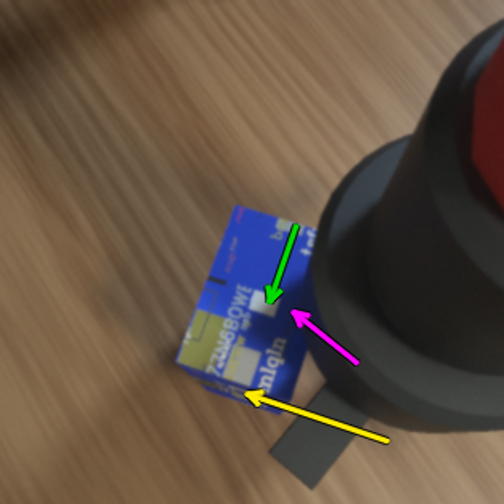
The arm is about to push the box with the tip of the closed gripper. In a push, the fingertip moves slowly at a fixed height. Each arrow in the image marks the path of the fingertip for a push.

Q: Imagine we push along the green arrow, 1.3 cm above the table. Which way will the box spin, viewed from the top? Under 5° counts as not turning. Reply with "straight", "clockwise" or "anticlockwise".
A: straight
